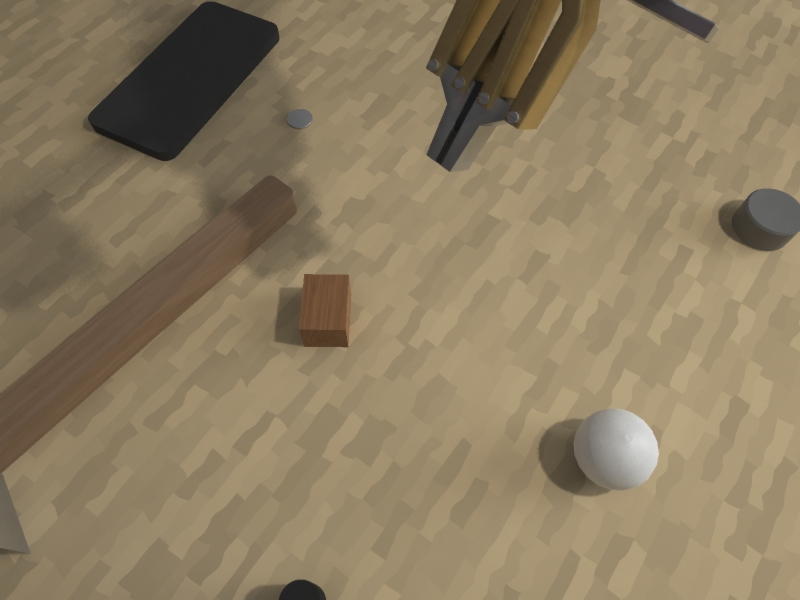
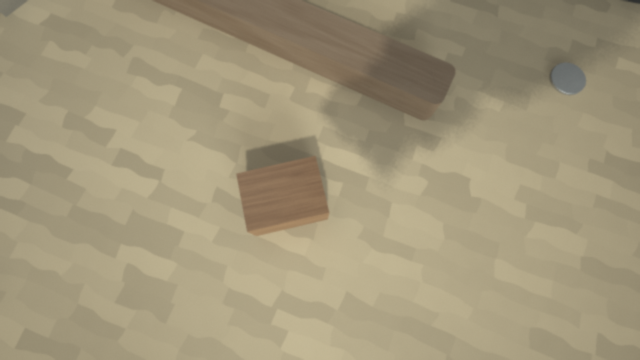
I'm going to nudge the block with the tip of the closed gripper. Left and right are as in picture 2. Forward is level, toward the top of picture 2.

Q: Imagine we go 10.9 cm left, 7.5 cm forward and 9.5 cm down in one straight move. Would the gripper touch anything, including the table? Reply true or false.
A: false
